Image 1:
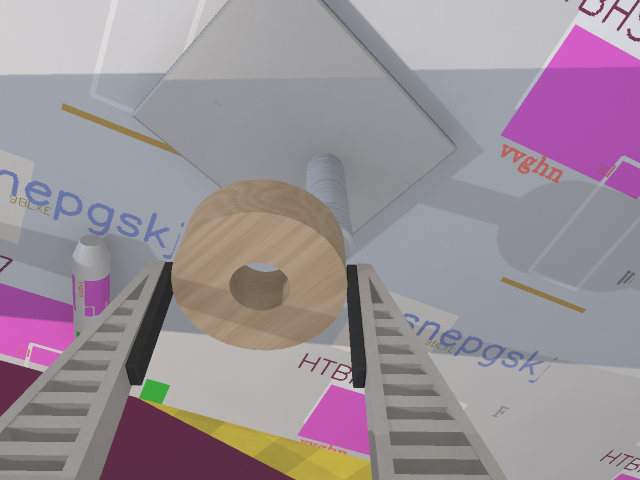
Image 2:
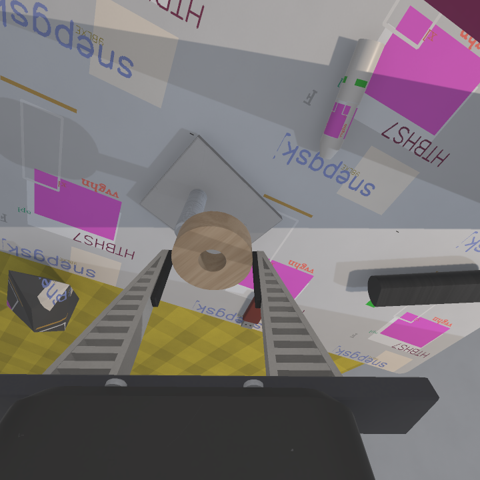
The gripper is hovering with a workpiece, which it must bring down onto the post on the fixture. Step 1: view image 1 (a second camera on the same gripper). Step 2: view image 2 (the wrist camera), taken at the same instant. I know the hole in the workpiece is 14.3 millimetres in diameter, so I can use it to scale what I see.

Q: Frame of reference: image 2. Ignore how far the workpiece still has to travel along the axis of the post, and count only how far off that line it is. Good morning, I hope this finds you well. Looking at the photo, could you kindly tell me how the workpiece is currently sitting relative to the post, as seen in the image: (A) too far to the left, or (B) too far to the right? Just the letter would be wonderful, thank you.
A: B
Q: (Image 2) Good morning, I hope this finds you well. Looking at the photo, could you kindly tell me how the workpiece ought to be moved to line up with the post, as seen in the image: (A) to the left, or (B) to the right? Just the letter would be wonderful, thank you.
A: A
